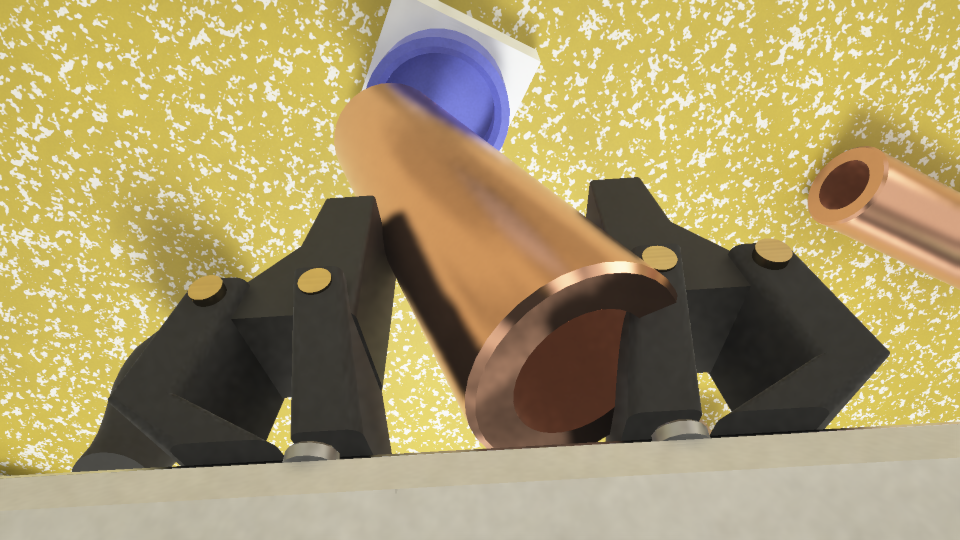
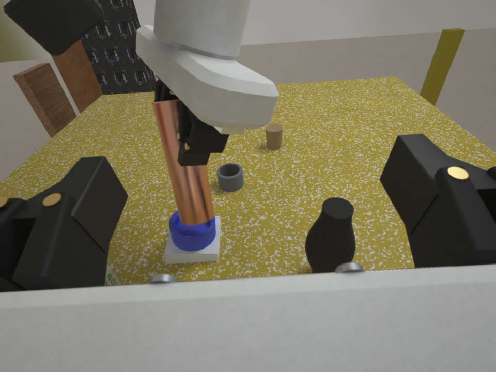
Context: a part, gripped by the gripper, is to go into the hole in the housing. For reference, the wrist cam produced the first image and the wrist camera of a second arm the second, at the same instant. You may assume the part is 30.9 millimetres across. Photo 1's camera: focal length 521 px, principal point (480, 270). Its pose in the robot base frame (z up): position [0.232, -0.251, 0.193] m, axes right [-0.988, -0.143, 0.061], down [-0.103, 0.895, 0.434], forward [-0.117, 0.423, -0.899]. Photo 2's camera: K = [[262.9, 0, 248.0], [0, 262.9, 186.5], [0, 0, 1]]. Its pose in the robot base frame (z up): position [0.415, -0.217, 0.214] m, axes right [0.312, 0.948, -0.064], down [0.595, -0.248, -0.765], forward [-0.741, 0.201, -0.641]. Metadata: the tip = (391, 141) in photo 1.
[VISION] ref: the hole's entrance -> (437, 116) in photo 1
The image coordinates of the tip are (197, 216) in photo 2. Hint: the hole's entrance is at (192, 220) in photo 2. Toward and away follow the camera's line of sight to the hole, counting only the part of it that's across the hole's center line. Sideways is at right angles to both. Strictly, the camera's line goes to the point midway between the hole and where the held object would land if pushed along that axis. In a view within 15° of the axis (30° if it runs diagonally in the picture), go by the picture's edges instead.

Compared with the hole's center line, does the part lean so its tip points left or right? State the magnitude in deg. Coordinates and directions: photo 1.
left, 20°
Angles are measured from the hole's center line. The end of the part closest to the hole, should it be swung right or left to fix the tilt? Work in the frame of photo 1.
It should be swung right.
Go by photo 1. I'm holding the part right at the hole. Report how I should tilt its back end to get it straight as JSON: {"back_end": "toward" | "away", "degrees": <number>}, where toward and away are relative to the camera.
{"back_end": "away", "degrees": 8}
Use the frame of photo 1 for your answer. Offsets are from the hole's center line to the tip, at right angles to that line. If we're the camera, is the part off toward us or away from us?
away from us
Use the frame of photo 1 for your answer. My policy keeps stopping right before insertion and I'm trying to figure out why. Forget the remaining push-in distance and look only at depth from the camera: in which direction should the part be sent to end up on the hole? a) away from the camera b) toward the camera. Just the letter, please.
b
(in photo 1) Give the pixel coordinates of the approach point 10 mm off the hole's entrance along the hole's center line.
(435, 125)
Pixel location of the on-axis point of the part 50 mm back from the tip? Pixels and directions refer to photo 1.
(451, 214)
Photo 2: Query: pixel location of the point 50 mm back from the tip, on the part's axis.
(186, 162)
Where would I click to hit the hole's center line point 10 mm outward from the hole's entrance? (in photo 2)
(191, 213)
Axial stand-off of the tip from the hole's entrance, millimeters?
16 mm
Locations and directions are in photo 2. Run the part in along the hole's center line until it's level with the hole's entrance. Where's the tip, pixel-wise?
(198, 228)
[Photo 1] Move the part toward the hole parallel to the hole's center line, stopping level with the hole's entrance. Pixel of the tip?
(398, 124)
